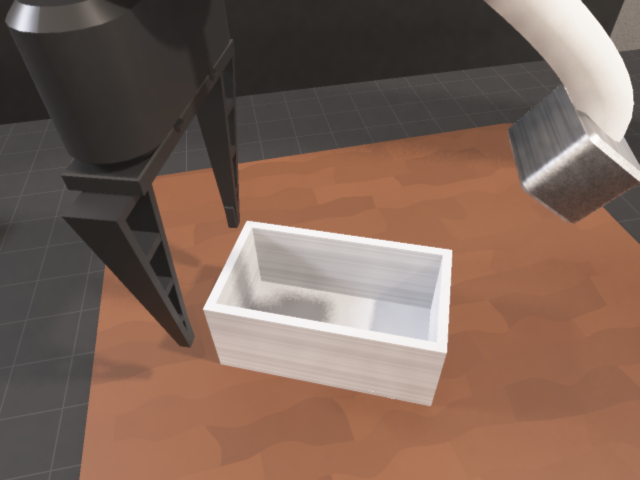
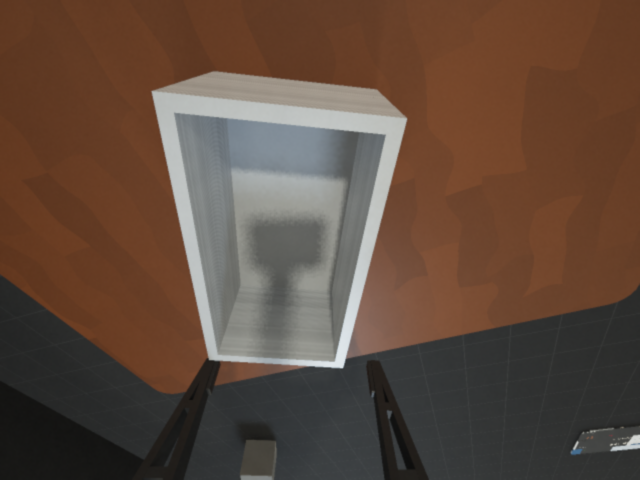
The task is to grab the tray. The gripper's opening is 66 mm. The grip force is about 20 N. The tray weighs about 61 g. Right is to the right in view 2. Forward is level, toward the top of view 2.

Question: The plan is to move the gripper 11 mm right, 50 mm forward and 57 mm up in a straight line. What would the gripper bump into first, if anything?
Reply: Nothing
